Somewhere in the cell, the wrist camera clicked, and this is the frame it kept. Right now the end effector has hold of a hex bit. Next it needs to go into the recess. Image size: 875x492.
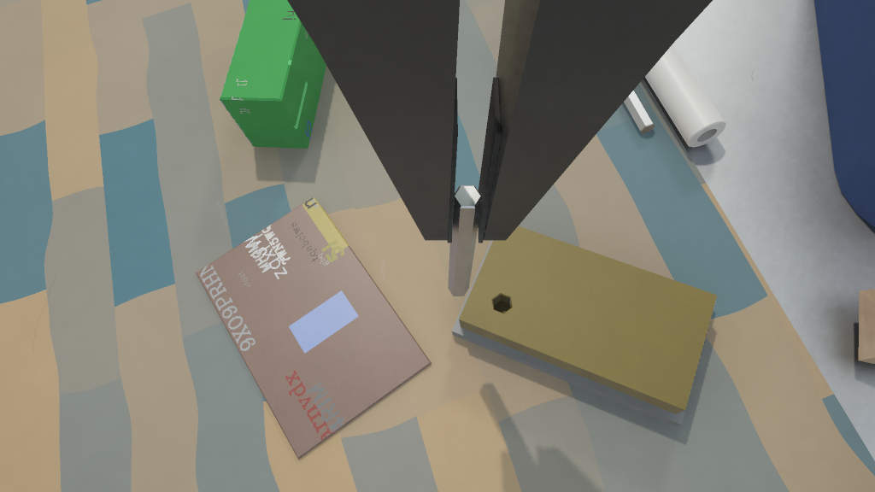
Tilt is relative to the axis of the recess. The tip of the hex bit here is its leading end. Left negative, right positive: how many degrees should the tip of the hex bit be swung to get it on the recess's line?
6°

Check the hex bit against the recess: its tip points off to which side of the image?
Left

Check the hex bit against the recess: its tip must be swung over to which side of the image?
Right

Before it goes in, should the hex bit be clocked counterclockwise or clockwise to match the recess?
clockwise

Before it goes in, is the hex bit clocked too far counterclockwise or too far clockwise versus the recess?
counterclockwise

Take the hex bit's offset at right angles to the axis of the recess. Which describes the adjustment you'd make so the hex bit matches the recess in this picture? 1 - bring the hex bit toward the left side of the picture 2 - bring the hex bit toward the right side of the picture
2

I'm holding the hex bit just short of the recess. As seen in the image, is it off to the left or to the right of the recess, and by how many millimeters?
To the left, 12.0 mm

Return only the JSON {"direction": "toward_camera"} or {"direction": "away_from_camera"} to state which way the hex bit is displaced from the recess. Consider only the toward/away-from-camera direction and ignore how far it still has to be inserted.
{"direction": "toward_camera"}

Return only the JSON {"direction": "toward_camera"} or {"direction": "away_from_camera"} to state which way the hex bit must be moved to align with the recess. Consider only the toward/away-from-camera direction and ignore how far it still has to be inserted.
{"direction": "away_from_camera"}

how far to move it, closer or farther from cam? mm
farther, 2.0 mm
